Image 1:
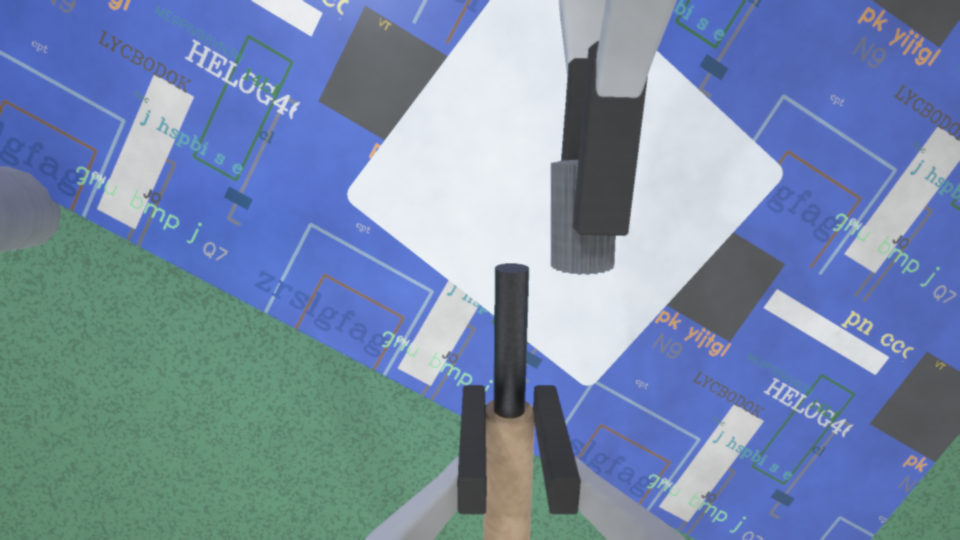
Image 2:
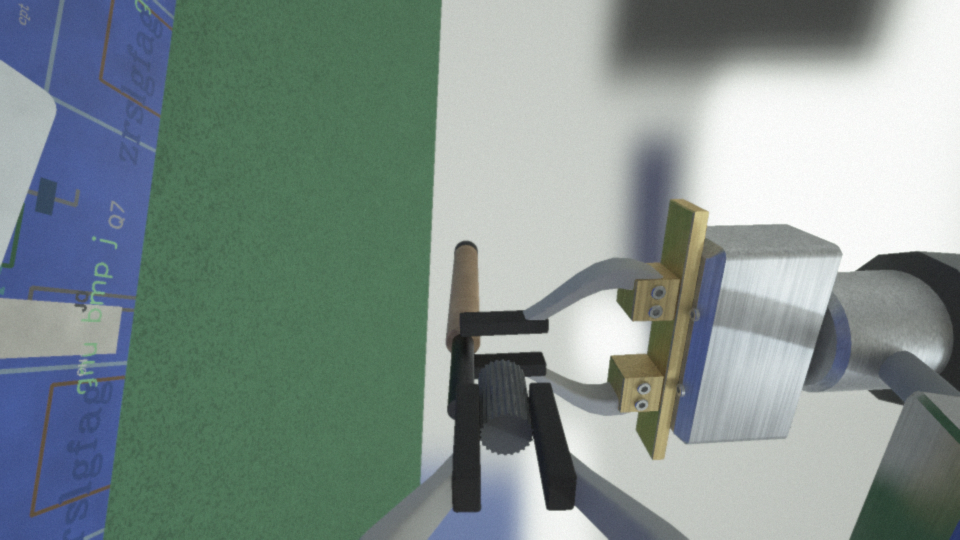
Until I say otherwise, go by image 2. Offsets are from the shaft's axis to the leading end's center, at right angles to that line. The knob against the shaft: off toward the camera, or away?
toward the camera
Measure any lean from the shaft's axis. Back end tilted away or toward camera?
away
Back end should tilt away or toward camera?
toward
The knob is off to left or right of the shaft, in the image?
Right
